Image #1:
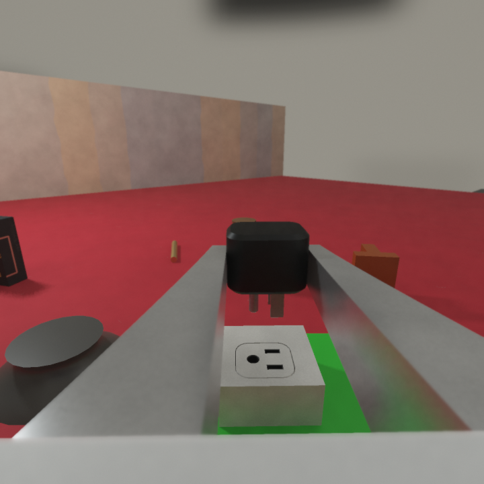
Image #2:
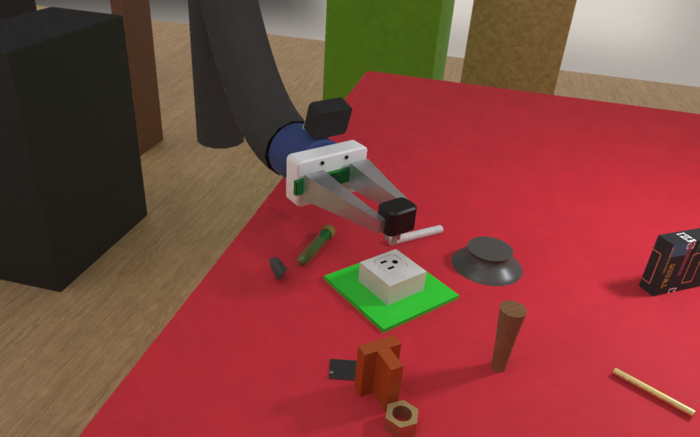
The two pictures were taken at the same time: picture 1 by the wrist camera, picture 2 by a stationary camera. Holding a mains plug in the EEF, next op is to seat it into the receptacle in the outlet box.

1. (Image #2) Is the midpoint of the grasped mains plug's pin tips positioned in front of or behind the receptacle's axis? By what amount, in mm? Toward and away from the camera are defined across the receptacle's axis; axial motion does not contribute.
0 mm
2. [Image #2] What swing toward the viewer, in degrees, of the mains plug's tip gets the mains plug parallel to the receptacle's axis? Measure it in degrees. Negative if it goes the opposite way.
0
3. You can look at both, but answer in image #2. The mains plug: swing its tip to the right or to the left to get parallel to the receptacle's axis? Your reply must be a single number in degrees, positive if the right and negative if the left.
0
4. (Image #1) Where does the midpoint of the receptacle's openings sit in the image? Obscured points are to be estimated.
(264, 358)
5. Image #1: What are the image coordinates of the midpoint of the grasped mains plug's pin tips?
(265, 310)
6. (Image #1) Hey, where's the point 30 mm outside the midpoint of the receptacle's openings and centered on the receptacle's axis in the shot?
(265, 309)
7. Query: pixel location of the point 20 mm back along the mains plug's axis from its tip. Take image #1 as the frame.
(265, 274)
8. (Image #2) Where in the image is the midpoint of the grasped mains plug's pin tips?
(393, 240)
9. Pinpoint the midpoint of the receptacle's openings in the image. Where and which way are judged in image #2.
(390, 263)
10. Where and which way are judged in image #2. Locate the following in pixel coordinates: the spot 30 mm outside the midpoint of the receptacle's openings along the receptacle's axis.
(393, 240)
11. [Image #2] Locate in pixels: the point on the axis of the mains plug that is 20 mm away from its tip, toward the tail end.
(395, 224)
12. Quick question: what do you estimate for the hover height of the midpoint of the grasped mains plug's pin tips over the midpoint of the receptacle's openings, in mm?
29
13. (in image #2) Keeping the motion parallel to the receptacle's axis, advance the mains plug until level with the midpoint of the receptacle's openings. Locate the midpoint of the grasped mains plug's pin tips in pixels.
(390, 263)
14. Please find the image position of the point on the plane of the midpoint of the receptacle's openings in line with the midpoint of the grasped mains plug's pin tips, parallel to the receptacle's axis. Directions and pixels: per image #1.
(264, 358)
